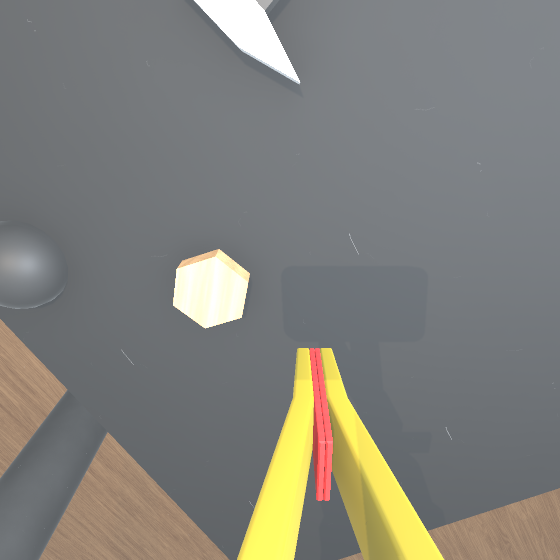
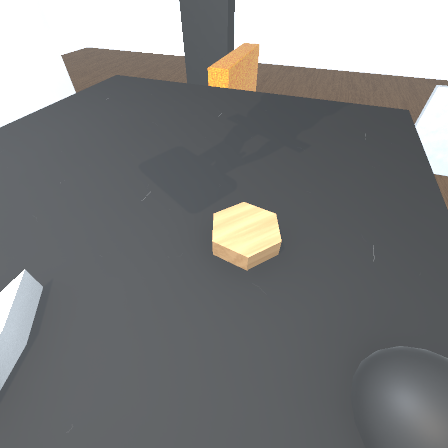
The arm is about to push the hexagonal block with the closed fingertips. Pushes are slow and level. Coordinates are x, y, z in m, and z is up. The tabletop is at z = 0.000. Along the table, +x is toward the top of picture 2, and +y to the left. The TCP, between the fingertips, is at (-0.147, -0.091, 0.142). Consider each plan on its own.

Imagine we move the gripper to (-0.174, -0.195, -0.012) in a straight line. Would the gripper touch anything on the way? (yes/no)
yes

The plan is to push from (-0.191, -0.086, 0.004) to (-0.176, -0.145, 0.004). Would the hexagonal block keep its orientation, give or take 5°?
Yes.

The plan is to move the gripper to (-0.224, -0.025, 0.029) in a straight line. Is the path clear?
Yes

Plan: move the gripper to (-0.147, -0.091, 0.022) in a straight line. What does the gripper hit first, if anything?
Nothing
